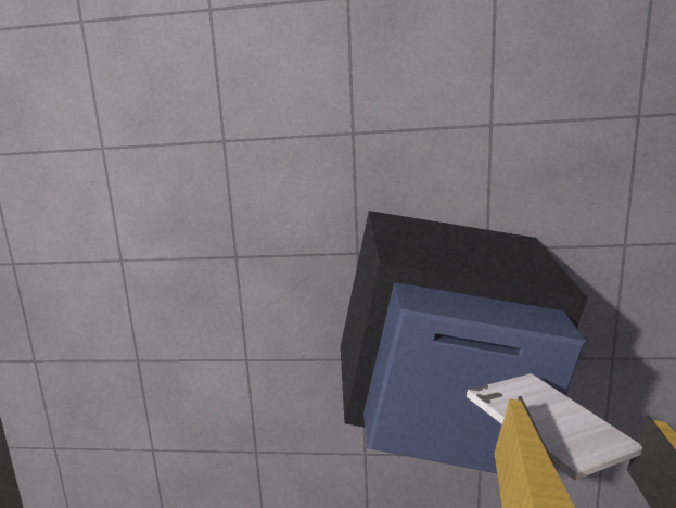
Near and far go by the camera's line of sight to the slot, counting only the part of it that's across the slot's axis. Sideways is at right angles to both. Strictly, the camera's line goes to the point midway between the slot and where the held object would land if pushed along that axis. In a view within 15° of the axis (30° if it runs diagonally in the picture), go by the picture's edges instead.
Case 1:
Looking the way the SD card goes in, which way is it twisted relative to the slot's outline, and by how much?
Counterclockwise, 2°

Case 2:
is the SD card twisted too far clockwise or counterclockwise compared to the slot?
counterclockwise

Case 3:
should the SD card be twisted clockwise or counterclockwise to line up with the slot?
clockwise

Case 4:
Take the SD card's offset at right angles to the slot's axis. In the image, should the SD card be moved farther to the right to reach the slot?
No

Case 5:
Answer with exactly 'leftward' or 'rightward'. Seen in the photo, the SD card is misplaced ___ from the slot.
rightward

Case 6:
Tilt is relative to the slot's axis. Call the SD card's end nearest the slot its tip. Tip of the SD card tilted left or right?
Left

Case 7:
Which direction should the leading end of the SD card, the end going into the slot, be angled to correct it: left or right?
right

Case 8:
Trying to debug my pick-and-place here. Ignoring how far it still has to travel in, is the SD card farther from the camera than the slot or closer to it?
Farther
